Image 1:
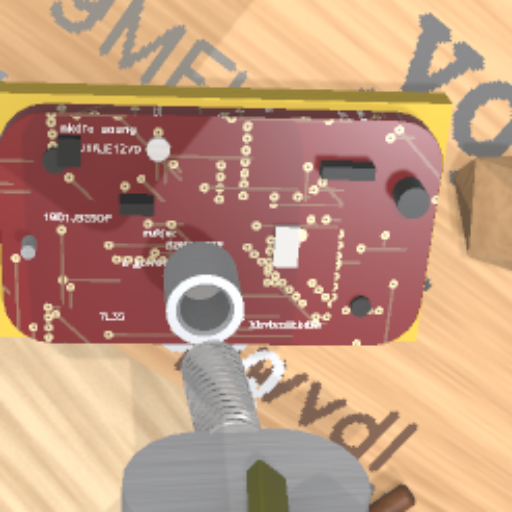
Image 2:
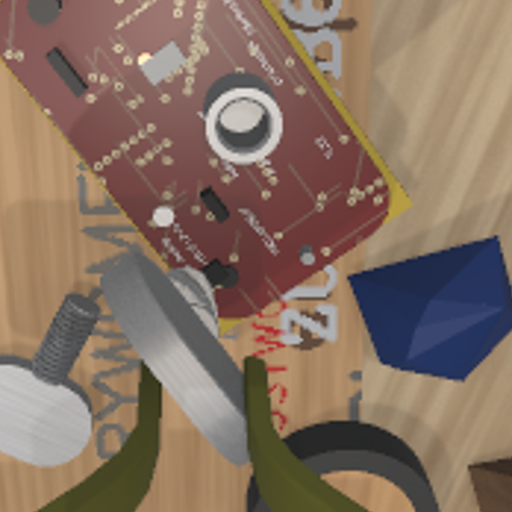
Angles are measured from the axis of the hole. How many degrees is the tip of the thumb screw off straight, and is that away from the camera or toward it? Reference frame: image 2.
6°, away from the camera
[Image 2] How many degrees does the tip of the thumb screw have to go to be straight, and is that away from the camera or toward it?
6°, toward the camera
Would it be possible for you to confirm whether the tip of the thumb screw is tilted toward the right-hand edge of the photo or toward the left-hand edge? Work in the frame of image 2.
It is tilted toward the left-hand edge.
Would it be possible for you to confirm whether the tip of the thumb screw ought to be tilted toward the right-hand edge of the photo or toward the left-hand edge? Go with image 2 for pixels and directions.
It ought to be tilted toward the right-hand edge.
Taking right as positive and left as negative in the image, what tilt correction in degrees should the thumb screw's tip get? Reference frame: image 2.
2°
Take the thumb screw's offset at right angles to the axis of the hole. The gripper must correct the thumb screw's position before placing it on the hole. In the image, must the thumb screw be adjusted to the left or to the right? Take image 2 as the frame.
To the right
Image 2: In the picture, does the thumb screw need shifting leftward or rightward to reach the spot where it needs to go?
It needs shifting rightward.
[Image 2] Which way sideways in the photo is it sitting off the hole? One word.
left
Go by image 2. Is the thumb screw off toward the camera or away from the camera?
away from the camera
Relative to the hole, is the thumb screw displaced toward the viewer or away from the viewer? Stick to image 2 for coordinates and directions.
Away from the viewer
